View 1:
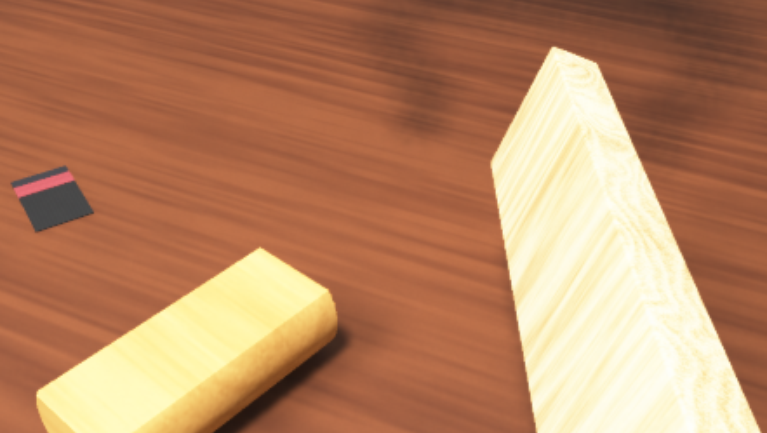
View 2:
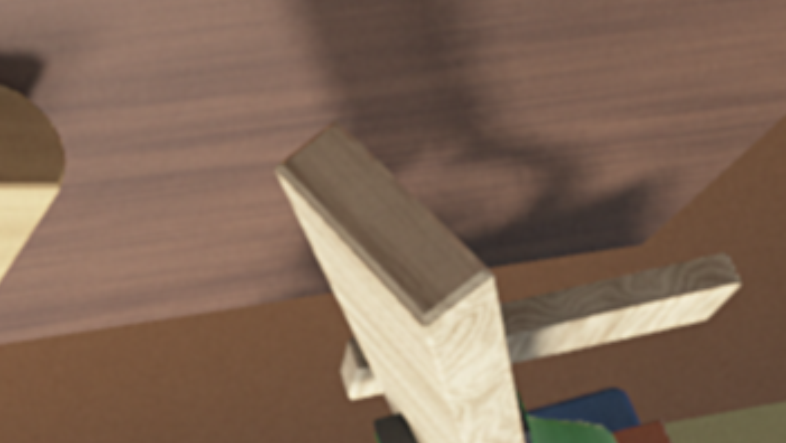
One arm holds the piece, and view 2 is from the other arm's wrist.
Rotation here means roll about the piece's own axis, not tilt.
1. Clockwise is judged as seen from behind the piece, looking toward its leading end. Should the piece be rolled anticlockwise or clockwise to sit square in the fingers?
Anticlockwise
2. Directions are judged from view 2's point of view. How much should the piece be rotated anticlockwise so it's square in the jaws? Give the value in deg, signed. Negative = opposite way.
-22
